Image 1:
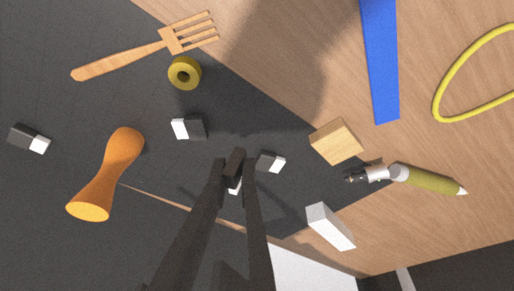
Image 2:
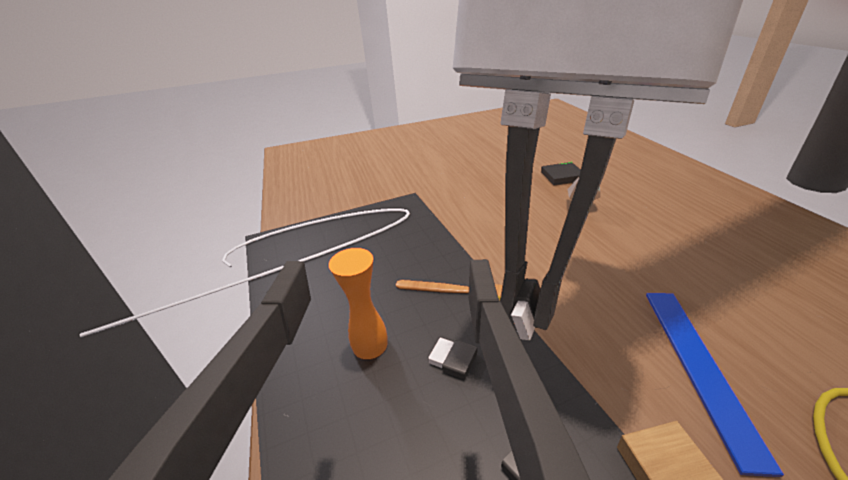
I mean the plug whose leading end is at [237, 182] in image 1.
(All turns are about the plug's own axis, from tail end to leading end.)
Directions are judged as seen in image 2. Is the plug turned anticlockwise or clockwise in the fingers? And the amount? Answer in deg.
anticlockwise, 18.0°

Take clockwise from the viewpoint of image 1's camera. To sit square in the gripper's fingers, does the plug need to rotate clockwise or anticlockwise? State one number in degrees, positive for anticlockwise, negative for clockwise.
18.0

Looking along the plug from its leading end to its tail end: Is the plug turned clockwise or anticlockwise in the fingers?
anticlockwise
